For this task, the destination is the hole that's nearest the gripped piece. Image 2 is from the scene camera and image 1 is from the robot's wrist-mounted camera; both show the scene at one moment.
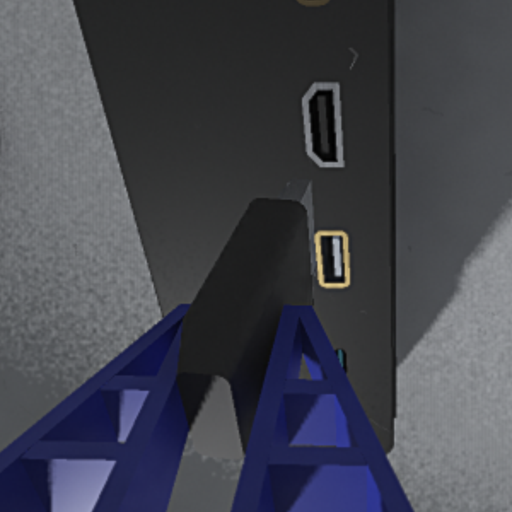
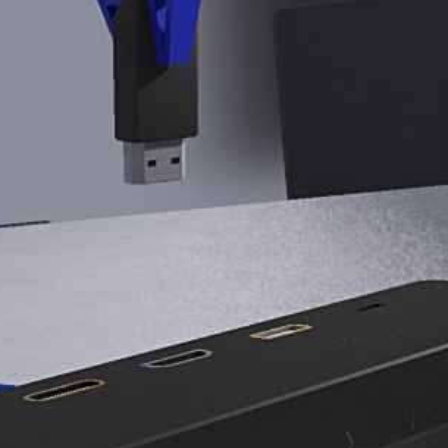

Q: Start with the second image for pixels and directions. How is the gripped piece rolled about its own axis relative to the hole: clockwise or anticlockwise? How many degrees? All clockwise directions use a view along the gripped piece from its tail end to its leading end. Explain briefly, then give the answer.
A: Across its leading end, its midline runs from (130, 184) to (183, 177)
Matched to the hole, that would run from (131, 184) to (183, 177)
So it's rolled about 2° clockwise
Final answer: Clockwise, 2°
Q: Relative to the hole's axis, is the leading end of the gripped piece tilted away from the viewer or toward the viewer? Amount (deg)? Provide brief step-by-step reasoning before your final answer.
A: If it were straight, the gripped piece would be seen about 86° from end-on
It's seen about 81° from end-on
Its tail end leans 86 - 81 = 5° toward the viewer, so its leading end points away from the viewer
Final answer: Away, 5°
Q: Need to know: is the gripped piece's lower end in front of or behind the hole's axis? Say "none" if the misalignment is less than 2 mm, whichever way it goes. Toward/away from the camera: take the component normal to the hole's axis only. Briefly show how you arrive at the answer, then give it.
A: The second image: leading end at (157, 181), hole at (180, 358)
The first image: leading end at (299, 221), hole at (322, 126)
Let g be the gap along the axis, d the offset away from the second image's camera, and s the offset to the right in the second image
s ≈ -1.0 mm
In the second image it looks 37.6 mm out along the axis: 0.98 g + 0.22 d = 37.6
In the first image it looks -0.5 mm across the axis (right is positive): 0.93 d - 0.37 s = -0.5
Solving: g = 38.6 mm, d = -0.9 mm
Final answer: none
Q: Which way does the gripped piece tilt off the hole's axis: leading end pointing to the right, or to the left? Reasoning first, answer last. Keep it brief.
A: Leading end at (157, 181)
20 mm back along its center line: (156, 85)
If it were straight, that would be at (147, 85)
The difference has a component of 8.3 px to the right
At about 4.82 px/mm, that's 8.3 / 4.82 = 1.7 mm
Its tail end leans asin(1.7 / 20) = 5° that way, so its leading end points to the left
Final answer: Left
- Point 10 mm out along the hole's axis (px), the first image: (318, 148)
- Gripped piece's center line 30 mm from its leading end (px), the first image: (238, 358)
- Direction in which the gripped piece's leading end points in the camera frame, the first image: [0.14, -0.65, 0.75]
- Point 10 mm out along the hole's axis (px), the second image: (175, 313)
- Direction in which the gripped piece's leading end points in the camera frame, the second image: [0.02, 0.98, 0.21]
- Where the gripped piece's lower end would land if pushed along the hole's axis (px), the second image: (175, 360)
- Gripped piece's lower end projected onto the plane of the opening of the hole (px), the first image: (321, 120)
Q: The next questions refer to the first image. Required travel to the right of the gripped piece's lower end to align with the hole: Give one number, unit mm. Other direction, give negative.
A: 0.5
